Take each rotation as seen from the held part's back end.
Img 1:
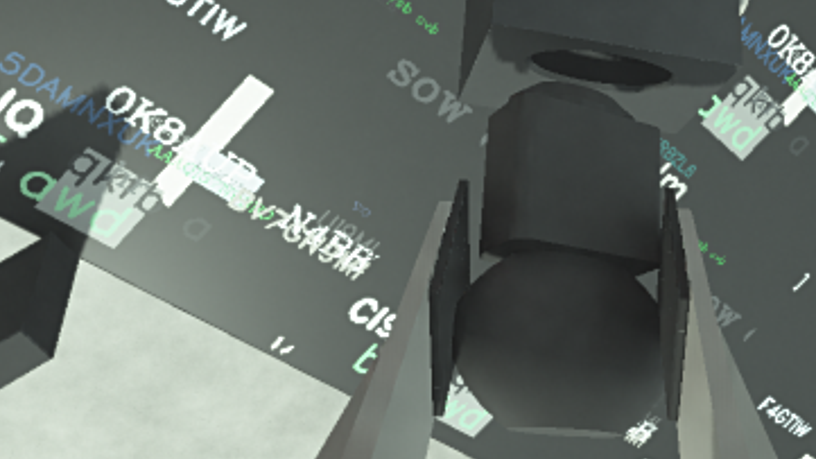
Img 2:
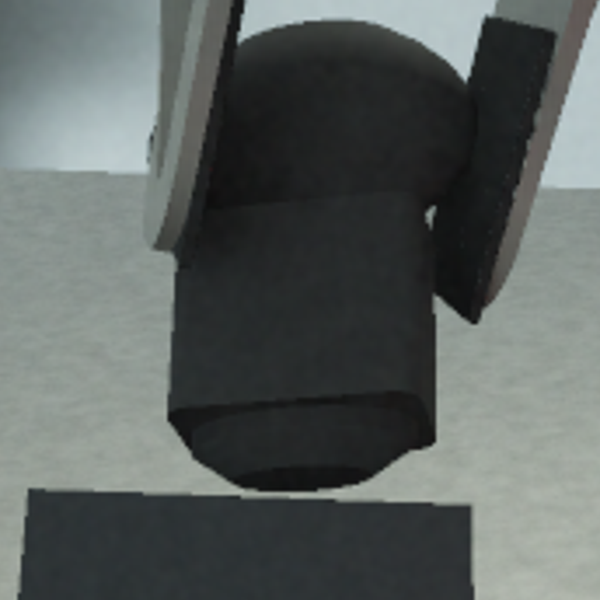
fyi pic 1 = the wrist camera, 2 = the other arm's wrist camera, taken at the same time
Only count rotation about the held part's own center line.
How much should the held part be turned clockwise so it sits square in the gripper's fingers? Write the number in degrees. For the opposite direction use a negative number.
-30
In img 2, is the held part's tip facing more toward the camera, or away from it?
Toward
